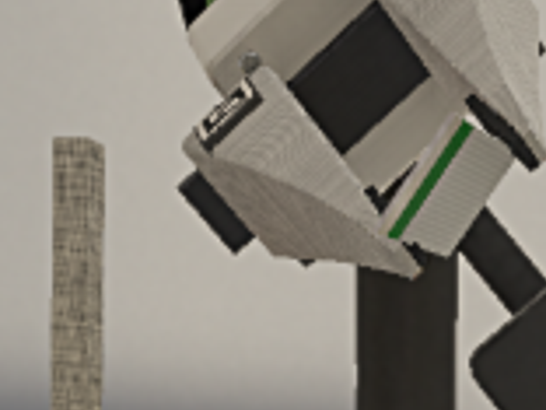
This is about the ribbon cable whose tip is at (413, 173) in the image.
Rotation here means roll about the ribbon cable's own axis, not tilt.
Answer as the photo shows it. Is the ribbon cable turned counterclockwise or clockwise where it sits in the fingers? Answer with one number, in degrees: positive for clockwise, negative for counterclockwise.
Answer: -11

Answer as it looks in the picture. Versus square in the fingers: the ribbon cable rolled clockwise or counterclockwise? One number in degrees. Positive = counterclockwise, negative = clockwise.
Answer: +11

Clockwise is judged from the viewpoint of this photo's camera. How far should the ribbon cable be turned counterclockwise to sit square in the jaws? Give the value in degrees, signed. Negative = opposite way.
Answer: -11

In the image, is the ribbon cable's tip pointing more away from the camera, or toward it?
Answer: Toward
